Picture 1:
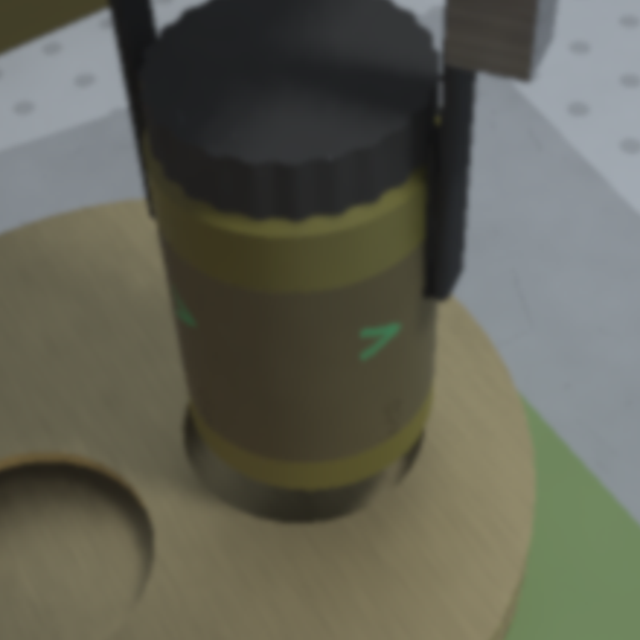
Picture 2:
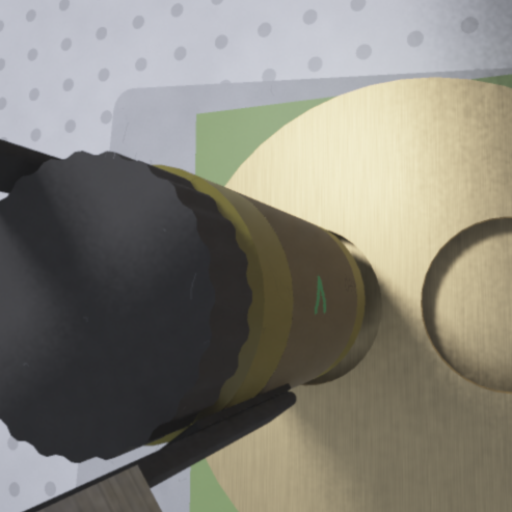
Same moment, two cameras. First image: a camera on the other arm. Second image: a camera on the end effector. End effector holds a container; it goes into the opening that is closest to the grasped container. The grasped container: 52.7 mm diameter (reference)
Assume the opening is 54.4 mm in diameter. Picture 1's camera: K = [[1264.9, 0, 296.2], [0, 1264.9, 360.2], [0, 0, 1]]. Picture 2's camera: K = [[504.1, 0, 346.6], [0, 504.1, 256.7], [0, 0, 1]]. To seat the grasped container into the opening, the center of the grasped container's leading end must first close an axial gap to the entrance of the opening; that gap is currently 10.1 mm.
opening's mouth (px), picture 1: (303, 421)
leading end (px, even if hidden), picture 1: (311, 394)
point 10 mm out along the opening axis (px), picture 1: (300, 393)
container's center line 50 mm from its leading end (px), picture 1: (300, 227)
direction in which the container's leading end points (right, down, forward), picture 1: [0.05, 0.65, 0.76]
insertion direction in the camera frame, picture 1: [0.05, 0.65, 0.76]
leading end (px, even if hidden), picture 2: (288, 300)
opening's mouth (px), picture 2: (304, 305)
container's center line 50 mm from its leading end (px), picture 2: (204, 301)
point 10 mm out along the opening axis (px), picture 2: (293, 305)
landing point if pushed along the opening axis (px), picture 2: (299, 300)
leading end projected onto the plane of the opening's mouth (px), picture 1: (313, 423)
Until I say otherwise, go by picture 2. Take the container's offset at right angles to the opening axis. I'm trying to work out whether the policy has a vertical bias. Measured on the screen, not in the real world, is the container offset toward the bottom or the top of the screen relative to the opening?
Top
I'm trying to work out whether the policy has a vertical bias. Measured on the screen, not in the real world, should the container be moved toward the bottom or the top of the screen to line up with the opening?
Bottom
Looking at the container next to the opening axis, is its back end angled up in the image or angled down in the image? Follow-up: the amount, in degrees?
0 degrees
